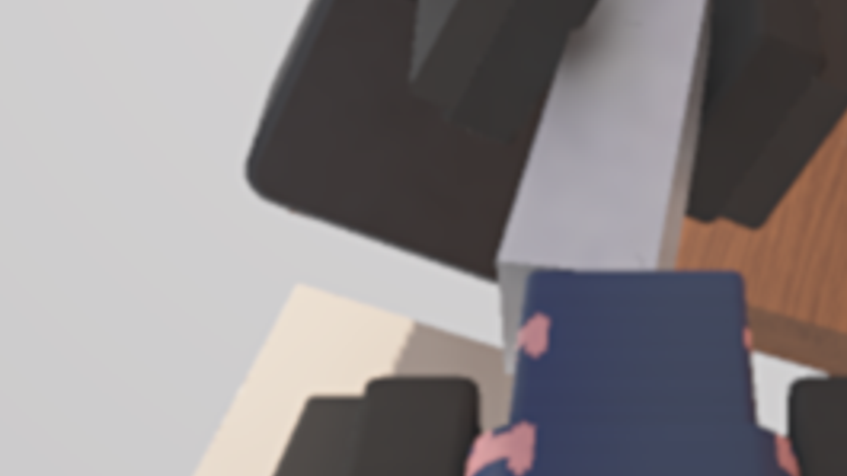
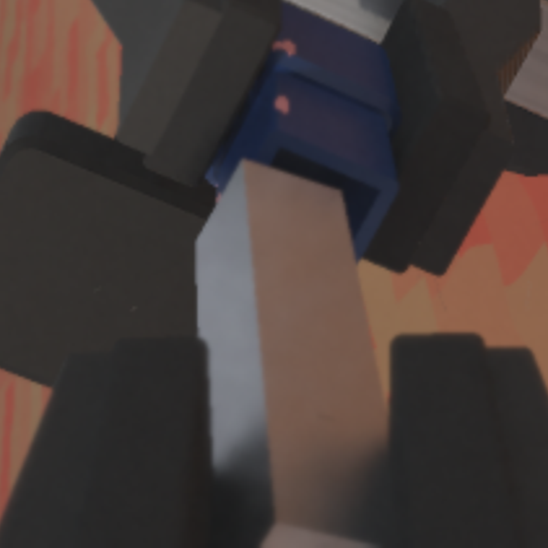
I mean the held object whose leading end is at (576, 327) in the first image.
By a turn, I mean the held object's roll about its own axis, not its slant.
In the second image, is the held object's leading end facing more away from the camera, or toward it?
away

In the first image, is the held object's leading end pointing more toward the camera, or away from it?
toward

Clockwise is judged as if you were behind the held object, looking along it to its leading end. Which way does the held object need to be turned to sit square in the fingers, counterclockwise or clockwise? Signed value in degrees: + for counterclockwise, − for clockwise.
27

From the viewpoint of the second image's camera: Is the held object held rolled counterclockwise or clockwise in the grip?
clockwise
